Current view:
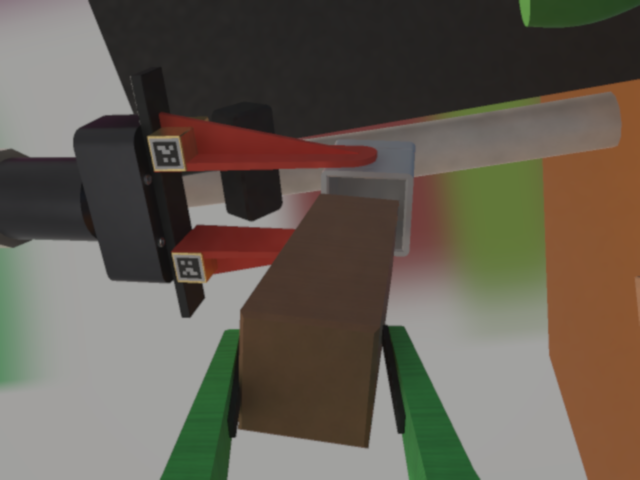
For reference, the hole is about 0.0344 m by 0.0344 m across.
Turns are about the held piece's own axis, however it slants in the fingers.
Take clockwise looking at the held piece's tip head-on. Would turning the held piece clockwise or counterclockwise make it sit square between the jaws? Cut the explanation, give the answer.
clockwise

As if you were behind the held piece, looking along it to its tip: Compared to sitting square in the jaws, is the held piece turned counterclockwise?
no

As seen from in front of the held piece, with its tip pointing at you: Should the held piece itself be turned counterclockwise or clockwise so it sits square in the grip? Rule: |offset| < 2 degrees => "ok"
clockwise

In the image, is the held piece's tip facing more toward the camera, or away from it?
away

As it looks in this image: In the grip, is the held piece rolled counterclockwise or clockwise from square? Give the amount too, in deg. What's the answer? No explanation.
4 degrees clockwise
